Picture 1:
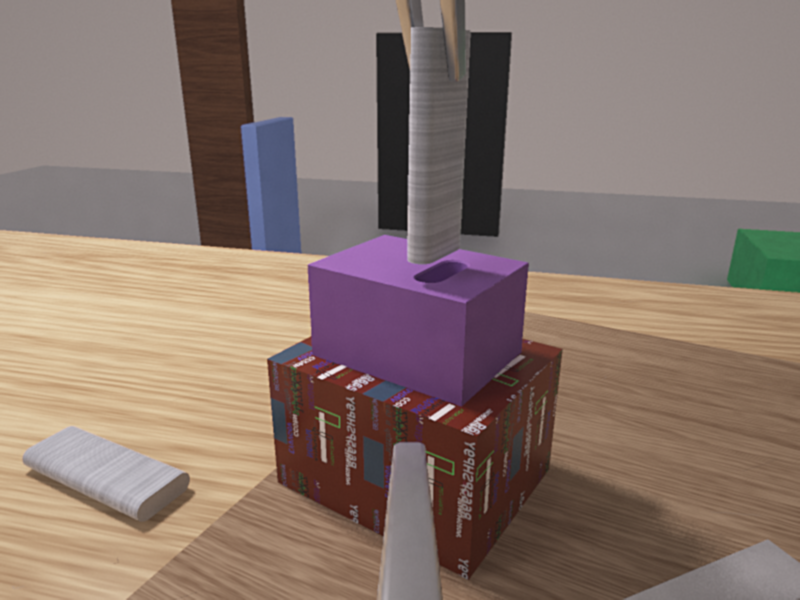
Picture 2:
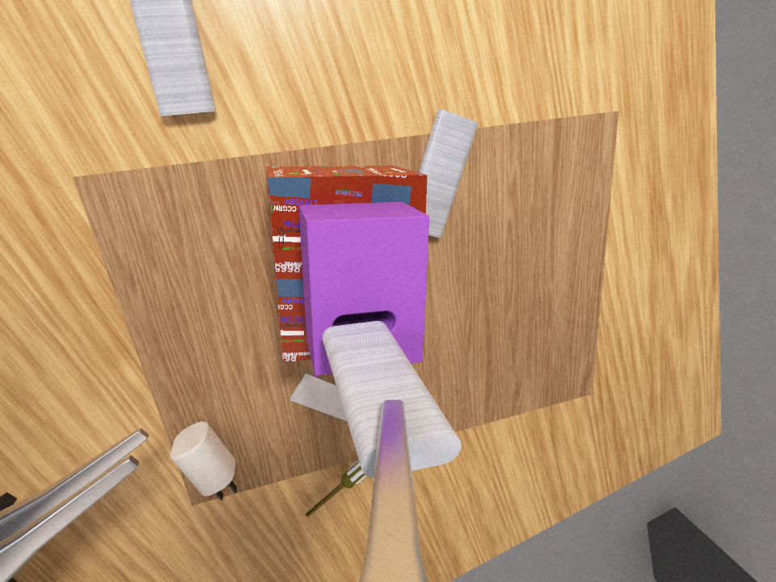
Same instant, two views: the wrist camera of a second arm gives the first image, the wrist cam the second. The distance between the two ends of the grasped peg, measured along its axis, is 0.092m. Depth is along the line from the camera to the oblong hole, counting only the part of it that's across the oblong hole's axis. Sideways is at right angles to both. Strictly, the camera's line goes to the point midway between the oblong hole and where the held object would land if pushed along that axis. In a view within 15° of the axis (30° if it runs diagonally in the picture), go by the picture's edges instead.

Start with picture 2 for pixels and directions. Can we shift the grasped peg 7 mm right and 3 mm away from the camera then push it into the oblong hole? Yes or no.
Yes. It's already straight, so go ahead.
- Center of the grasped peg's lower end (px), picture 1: [434, 253]
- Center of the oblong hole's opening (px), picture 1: [442, 270]
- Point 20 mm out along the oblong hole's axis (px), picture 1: [443, 228]
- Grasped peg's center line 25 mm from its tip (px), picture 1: [436, 198]
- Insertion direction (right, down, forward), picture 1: [0.00, 0.93, 0.37]
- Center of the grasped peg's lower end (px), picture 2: [355, 334]
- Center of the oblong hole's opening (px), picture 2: [365, 324]
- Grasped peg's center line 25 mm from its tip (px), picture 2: [366, 357]
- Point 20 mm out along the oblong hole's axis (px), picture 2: [373, 341]
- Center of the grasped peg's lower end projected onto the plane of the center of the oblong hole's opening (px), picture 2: [351, 326]
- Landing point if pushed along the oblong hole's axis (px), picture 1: [433, 275]
